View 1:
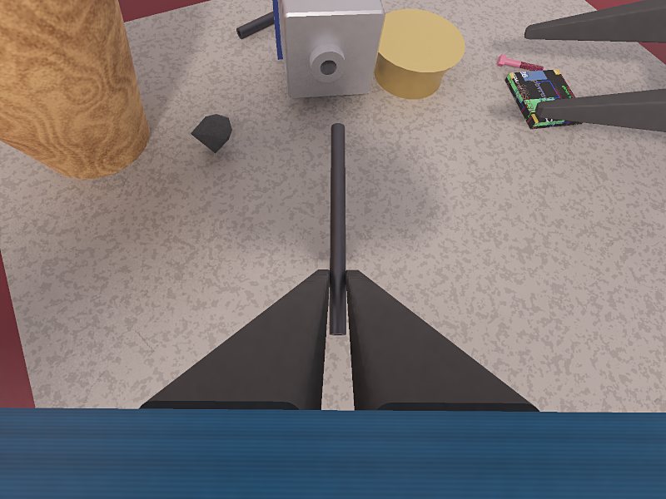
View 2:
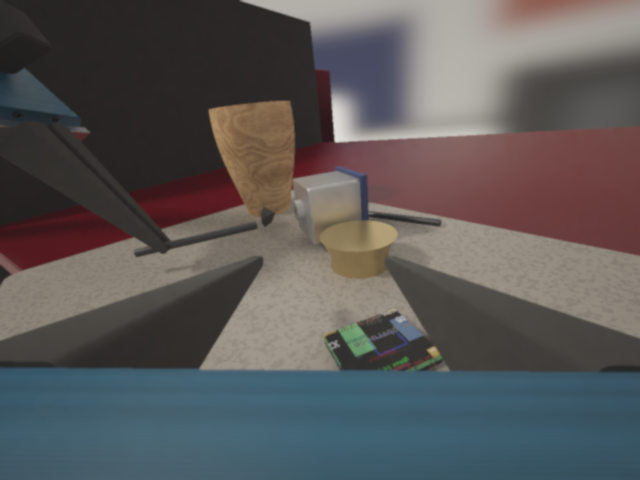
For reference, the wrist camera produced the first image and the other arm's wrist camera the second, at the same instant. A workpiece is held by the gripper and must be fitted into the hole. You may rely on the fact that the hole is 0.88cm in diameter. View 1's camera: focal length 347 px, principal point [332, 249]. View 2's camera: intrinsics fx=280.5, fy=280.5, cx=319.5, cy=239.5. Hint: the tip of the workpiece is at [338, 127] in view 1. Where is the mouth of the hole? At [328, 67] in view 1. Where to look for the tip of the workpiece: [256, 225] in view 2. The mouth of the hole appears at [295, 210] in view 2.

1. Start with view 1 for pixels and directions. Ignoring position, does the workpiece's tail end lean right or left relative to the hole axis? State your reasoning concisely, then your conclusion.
Tip at [338, 127]
50 mm back along its center line: [337, 219]
If it were straight, that would be at [356, 215]
The difference has a component of 18.9 px left
At about 2.26 px/mm, that's 18.9 / 2.26 = 8.4 mm
Its tail end leans asin(8.4 / 50) = 10° that way, so its tip points right
Answer: Left

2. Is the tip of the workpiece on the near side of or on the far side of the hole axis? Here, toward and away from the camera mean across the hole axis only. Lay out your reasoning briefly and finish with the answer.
View 1: tip at [338, 127], hole at [328, 67]
View 2: tip at [256, 225], hole at [295, 210]
Let g be the gap along the axis, d the offset away from view 1's camera, and s the offset to the right in view 1
s ≈ -1.5 mm
In view 1 it looks 26.7 mm out along the axis: 0.64 g + 0.77 d = 26.7
In view 2 it looks 35.3 mm out along the axis: 0.98 g + 0.02 d - 0.21 s = 35.3
Solving: g = 35.6 mm, d = 5.1 mm
Answer: Far side

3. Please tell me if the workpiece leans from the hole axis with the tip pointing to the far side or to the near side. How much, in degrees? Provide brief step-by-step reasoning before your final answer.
If it were straight, the workpiece would be seen about 48° from end-on
It's seen about 51° from end-on
Its tail end leans 51 - 48 = 3° to the far side, so its tip points to the near side
Answer: Near side, 3°
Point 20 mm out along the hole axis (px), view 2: [273, 215]
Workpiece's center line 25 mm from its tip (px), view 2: [227, 231]
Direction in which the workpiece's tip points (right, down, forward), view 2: [0.97, -0.24, 0.10]
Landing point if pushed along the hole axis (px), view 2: [296, 216]
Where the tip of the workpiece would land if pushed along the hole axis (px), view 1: [327, 76]
